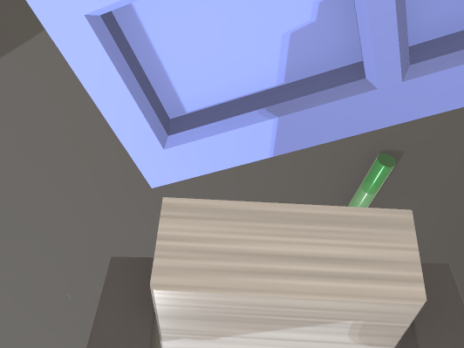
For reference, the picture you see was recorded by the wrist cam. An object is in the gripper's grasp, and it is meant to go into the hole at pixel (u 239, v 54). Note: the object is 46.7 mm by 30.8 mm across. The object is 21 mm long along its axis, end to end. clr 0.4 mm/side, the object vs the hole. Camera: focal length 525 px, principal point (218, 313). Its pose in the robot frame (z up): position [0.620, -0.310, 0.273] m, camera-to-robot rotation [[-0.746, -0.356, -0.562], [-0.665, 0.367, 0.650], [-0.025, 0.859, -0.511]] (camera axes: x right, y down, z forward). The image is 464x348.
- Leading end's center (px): (278, 250)
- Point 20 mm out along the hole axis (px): (238, 119)
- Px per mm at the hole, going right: 4.9
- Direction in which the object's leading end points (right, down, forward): [0.06, -0.86, 0.50]
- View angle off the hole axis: 33 deg
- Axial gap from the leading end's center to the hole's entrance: 32.0 mm
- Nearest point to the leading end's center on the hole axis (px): (238, 165)
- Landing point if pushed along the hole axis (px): (273, 146)
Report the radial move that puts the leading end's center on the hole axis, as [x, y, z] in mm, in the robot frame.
[22.9, -11.8, 0.0]
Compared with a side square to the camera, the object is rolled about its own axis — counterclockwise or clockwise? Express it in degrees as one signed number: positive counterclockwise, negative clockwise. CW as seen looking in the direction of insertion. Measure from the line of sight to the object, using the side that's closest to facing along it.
-6
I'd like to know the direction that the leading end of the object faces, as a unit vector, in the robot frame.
[-0.02, -0.03, -1.00]
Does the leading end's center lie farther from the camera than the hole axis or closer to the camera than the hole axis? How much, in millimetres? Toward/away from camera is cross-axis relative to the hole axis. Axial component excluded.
Farther, 24.7 mm
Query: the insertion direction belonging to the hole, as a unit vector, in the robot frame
[0.00, 0.00, -1.00]
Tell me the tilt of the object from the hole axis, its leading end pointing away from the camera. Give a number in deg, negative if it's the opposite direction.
0
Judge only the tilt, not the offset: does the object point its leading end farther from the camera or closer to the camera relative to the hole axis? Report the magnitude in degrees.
0 deg
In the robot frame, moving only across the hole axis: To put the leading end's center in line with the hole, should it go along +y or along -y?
-y
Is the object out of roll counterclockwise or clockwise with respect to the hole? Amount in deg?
Clockwise, 21 deg
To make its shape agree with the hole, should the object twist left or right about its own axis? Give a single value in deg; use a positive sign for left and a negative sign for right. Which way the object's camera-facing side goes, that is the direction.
21
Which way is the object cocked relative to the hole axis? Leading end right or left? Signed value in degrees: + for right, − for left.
2
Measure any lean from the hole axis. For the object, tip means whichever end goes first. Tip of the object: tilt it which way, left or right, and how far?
2° to the left
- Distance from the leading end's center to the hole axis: 25.8 mm
